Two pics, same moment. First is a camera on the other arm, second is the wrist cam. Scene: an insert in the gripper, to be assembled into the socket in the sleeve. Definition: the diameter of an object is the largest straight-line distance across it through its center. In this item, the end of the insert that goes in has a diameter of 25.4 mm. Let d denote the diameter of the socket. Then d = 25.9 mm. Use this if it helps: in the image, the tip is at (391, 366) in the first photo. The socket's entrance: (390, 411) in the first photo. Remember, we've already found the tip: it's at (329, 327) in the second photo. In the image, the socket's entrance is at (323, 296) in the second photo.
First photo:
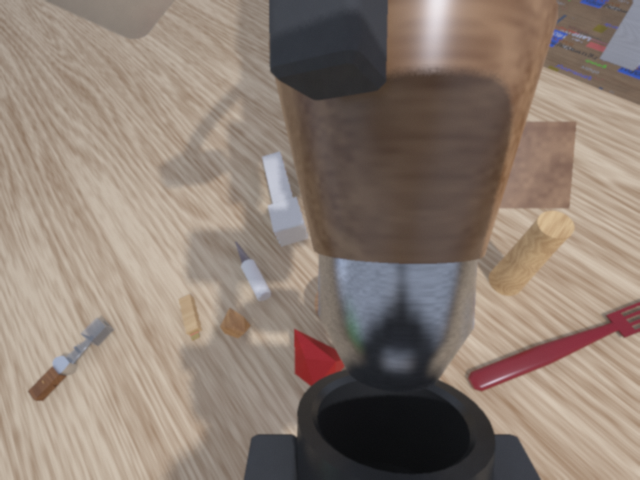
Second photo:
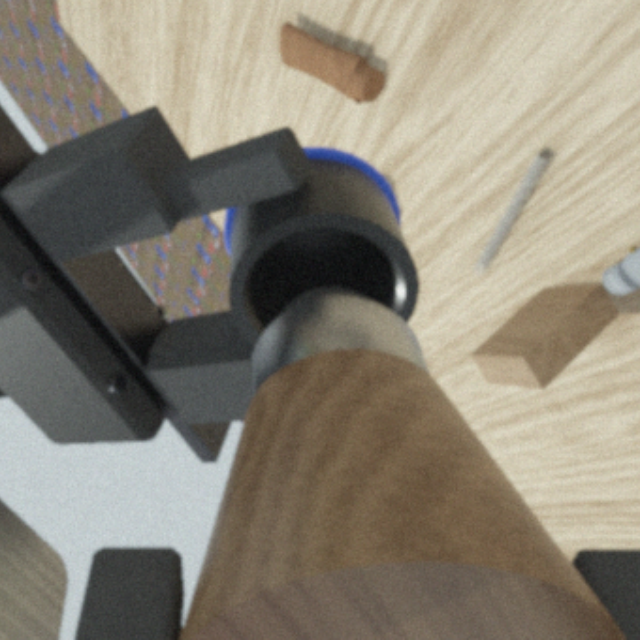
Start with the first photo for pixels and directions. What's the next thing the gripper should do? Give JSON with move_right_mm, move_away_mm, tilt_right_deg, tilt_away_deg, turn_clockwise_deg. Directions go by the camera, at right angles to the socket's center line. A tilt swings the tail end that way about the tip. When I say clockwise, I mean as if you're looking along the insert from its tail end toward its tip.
{"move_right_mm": 0.0, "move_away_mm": 0.0, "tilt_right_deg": 0, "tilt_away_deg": 0, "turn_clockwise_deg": 0}
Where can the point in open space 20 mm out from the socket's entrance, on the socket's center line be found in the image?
(393, 301)
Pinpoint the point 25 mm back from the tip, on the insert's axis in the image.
(394, 223)
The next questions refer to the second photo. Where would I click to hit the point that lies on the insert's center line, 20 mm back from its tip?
(346, 424)
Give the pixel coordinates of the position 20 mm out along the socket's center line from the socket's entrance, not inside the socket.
(338, 379)
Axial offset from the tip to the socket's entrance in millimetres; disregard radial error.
8.3 mm
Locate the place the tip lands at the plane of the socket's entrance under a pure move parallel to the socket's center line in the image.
(323, 296)
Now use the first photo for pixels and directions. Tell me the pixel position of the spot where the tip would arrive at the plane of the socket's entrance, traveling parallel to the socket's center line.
(390, 411)
